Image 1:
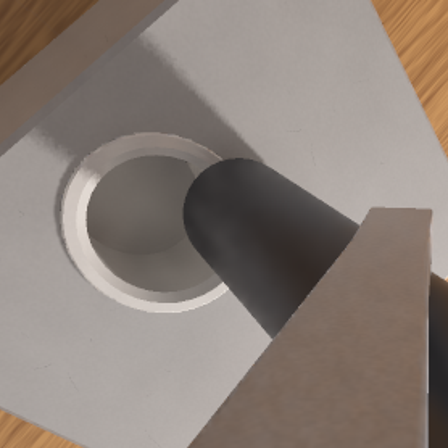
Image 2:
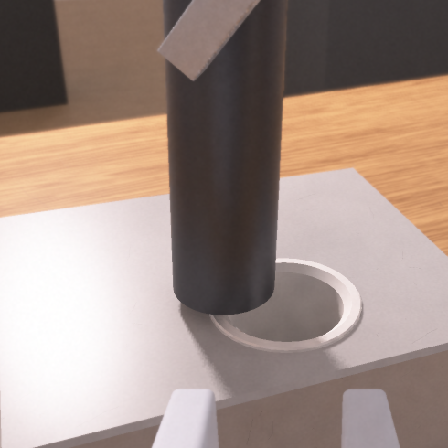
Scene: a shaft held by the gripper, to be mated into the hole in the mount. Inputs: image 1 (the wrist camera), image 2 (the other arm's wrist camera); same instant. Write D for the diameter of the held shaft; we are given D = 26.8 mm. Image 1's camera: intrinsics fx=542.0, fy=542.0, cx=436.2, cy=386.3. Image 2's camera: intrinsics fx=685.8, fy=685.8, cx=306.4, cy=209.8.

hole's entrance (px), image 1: [168, 230]
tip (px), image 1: [242, 217]
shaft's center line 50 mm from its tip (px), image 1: [339, 301]
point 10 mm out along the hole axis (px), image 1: [181, 244]
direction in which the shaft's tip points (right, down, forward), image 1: [-0.58, -0.50, 0.64]
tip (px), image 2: [224, 284]
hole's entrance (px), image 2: [285, 298]
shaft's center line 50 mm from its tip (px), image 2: [225, 105]
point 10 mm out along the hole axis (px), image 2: [286, 267]
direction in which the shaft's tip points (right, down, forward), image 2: [-0.06, 0.88, 0.46]
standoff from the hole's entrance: 2.3 mm
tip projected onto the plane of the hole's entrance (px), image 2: [224, 291]
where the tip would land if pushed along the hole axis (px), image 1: [239, 214]
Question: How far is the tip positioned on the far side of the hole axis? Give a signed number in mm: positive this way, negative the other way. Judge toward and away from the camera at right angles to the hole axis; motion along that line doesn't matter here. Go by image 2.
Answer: 3.4
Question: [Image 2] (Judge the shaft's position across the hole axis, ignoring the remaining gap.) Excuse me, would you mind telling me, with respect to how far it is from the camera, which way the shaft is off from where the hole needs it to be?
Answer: Too far from the camera
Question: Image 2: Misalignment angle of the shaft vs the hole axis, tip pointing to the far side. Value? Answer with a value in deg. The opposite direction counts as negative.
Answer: -1
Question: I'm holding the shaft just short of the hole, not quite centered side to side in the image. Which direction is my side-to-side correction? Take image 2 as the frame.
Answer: Rightward.
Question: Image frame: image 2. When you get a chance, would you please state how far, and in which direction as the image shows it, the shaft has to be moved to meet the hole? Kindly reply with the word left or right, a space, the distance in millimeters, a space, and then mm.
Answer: right 16.2 mm
